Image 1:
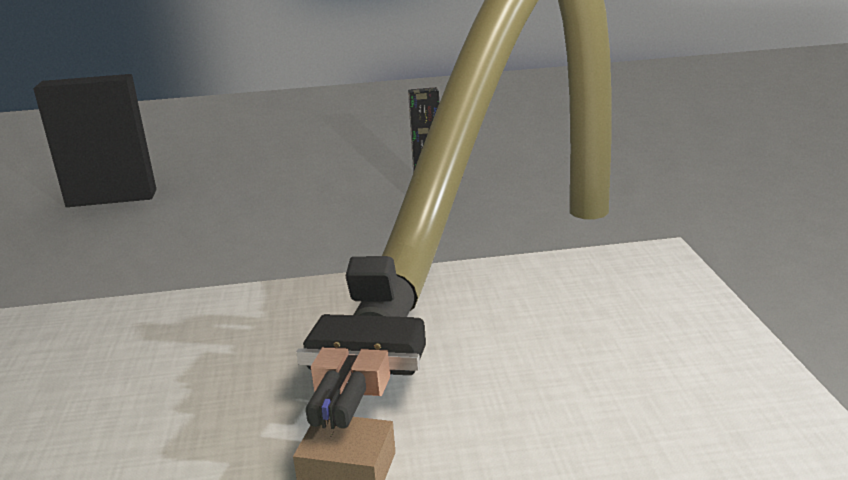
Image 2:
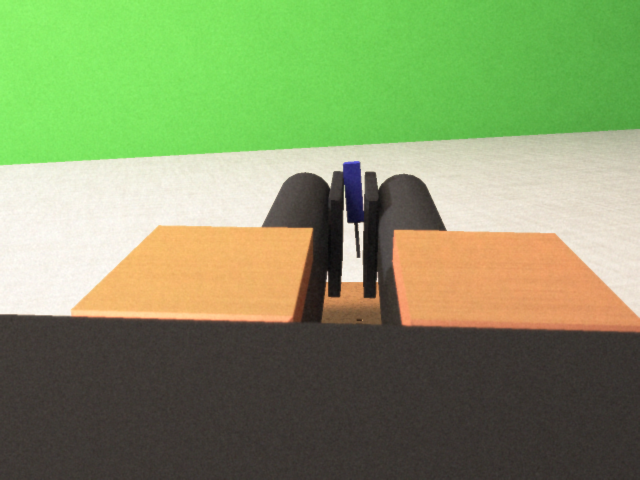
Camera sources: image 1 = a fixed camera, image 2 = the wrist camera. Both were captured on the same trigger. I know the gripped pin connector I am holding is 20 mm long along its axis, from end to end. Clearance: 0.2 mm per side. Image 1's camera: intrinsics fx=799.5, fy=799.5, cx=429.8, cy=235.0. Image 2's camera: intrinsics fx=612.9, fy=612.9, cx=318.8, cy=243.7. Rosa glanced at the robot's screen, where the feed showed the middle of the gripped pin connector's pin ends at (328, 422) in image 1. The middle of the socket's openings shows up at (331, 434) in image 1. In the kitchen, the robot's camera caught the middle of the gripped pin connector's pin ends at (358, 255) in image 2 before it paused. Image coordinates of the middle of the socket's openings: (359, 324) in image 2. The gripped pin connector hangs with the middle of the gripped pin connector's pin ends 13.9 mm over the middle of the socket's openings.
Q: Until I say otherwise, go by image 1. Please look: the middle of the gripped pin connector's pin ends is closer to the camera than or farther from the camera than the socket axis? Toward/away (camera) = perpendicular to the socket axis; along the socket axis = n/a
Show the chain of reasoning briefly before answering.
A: Image 1: lower end at (328, 422), socket at (331, 434)
Image 2: lower end at (358, 255), socket at (359, 324)
Let g be the gap along the axis, d the offset away from image 1's camera, and s the offset to the right in image 1
s ≈ -1.6 mm
In image 1 it looks 8.2 mm out along the axis: 0.78 g + 0.63 d = 8.2
In image 2 it looks 14.5 mm out along the axis: 0.92 g - 0.36 d - 0.15 s = 14.5
Solving: g = 13.9 mm, d = -4.2 mm
=> Closer

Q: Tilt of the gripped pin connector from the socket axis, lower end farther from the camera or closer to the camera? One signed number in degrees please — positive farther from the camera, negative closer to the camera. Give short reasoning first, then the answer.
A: Lower end at (328, 422)
10 mm back along its center line: (326, 413)
If it were straight, that would be at (326, 411)
The difference has a component of 1.2 px closer to the camera
At about 0.87 px/mm, that's 1.2 / 0.87 = 1.4 mm
Its top leans asin(1.4 / 10) = 8° that way, so its lower end points farther from the camera
=> +8

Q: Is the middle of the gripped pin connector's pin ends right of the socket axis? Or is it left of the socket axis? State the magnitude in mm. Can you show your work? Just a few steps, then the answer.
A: Lower end at (328, 422), socket at (331, 434)
Gap along the axis ≈ 13.9 mm
Pushed straight in, it lands at (330, 438)
Its miss has a component of 2.3 px left
Scale that way ≈ 1.39 px/mm
Offset = 2.3 / 1.39 = 1.7 mm
=> 1.7 mm left
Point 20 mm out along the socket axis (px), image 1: (329, 412)
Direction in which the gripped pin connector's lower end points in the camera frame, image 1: [0.01, 0.84, 0.55]
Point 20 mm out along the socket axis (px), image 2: (358, 233)
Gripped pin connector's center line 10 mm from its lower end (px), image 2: (355, 209)
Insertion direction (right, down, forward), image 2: [0.03, 0.96, 0.27]
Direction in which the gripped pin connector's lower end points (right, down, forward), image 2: [0.08, 0.99, 0.15]
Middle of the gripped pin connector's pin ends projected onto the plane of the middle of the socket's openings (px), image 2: (359, 316)

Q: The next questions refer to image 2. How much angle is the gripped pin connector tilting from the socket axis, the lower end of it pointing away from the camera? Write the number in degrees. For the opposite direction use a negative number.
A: -7

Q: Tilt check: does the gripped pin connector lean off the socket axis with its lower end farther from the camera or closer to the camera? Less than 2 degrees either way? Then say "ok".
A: Closer

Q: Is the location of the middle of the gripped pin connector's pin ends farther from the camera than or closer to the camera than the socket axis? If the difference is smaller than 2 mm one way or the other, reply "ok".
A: Farther

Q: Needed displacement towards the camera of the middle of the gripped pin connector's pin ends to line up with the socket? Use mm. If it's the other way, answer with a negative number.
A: +4.4
